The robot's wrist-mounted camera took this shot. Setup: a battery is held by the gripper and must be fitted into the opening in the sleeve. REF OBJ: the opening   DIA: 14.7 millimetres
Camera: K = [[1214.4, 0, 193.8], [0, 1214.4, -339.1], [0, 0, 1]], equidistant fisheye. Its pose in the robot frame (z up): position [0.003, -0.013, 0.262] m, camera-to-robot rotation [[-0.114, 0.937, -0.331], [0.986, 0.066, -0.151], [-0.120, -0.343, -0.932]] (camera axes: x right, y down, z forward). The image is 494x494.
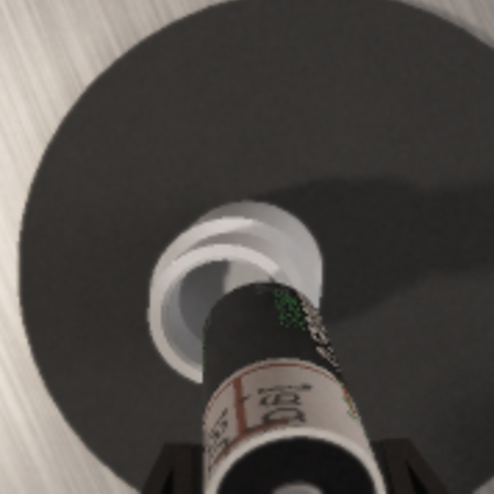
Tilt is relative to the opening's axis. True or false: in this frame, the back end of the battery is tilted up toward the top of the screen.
False
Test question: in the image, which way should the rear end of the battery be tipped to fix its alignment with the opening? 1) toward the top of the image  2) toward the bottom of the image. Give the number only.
1
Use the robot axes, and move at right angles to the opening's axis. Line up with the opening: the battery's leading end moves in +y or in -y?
-y
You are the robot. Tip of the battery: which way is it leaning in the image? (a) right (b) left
b
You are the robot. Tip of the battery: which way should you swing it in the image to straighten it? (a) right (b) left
a
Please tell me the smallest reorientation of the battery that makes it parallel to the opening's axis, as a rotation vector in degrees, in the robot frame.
[7, -4, 0]
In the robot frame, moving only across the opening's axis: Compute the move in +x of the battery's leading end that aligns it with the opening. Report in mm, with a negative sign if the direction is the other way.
0
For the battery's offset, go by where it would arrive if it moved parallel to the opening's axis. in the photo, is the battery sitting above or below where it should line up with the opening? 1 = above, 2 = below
2
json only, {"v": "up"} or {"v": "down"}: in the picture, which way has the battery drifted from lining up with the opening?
{"v": "down"}
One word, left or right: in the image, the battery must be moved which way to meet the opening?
left
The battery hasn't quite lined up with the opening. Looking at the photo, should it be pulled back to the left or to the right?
It should be pulled back to the left.
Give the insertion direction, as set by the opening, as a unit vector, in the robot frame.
[0.00, 0.00, -1.00]
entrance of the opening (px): [224, 316]
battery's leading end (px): [263, 336]
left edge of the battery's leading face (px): [202, 338]
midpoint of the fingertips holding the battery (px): [286, 462]
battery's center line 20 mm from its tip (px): [273, 390]
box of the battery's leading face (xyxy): [202, 280, 323, 391]
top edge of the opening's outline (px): [224, 260]
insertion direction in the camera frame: [0.12, 0.34, 0.93]
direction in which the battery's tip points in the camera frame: [0.00, 0.26, 0.97]
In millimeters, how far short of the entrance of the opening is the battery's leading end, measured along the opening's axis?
Hard to tell from nearly end-on: about 0 to 16 mm. A side view would help.
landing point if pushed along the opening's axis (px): [267, 323]
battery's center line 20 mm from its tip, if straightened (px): [250, 374]
